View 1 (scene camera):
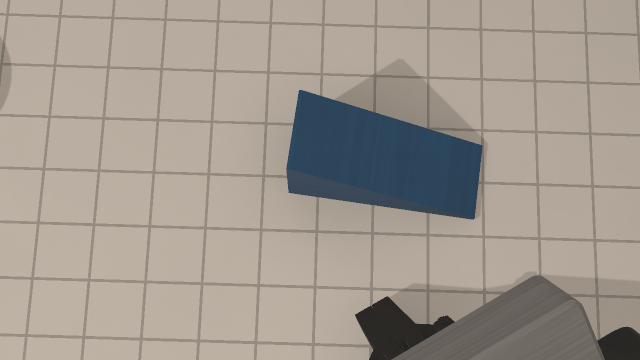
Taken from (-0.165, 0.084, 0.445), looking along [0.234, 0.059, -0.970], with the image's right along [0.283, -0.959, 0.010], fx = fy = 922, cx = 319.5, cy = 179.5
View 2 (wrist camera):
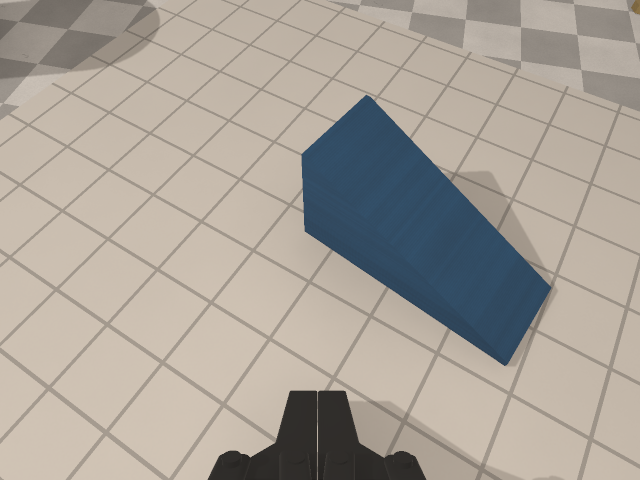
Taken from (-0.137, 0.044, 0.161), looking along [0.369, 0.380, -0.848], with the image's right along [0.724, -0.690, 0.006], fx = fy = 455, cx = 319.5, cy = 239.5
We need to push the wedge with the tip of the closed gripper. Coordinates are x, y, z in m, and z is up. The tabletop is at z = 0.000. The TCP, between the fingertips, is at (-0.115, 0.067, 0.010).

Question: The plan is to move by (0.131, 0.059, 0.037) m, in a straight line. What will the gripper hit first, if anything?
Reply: The wedge
